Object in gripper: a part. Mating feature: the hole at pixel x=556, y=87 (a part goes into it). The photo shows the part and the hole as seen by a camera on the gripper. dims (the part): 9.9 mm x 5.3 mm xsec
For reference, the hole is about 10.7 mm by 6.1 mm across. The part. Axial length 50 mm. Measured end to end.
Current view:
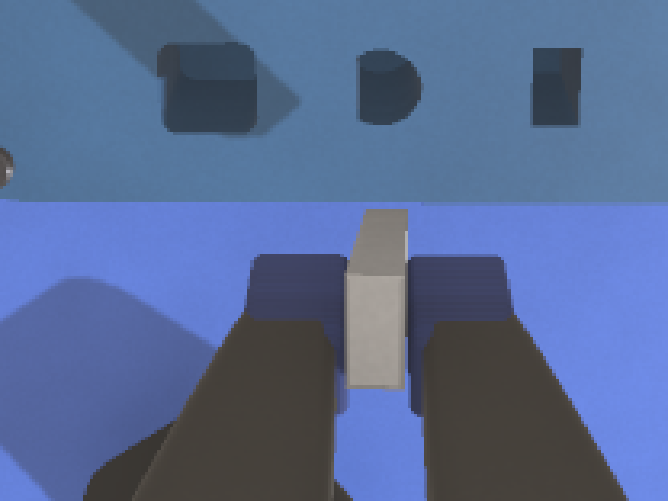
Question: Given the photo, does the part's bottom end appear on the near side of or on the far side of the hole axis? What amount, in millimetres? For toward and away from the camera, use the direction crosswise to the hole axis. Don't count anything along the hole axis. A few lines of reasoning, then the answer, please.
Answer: Tip at (387, 248), hole at (556, 87)
Gap along the axis ≈ 10.5 mm
Pushed straight in, it lands at (386, 207)
Its miss has a component of 94.9 px to the far side
Scale that way ≈ 6.99 px/mm
Offset = 94.9 / 6.99 = 13.6 mm
Answer: far side, 13.6 mm
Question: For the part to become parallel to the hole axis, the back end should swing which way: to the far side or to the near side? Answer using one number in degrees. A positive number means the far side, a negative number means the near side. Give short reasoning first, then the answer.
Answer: If it were straight, the part would be seen about 30° from end-on
It's seen about 9° from end-on
Its back end leans 30 - 9 = 21° to the near side, so its tip points to the far side
Answer: +21
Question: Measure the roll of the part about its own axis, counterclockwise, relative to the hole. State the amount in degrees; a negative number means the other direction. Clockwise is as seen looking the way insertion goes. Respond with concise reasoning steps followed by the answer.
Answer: Across its tip, its midline runs from (366, 247) to (408, 248)
Matched to the hole, that would run from (366, 247) to (408, 248)
So it's rolled about 0°
Answer: 0
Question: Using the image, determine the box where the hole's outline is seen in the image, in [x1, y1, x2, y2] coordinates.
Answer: [530, 48, 582, 126]
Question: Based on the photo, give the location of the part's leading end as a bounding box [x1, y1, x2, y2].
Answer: [366, 208, 408, 288]
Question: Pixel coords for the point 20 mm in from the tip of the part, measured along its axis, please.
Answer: (383, 275)
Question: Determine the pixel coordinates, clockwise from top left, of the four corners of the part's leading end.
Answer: (366, 208), (408, 208), (408, 288), (366, 287)
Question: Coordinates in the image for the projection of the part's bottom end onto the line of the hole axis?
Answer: (567, 122)
